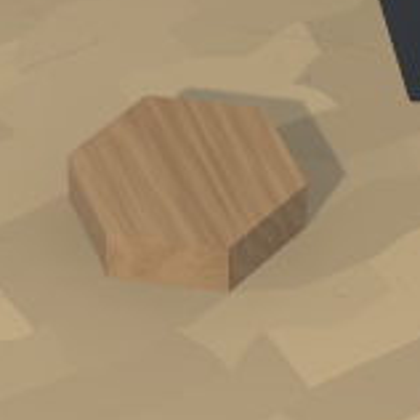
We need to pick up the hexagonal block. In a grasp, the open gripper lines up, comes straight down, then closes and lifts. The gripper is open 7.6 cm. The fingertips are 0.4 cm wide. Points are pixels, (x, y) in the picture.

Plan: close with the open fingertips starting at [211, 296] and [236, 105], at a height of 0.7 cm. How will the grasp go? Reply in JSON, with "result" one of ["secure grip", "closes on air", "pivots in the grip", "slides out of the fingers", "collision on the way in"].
{"result": "secure grip"}
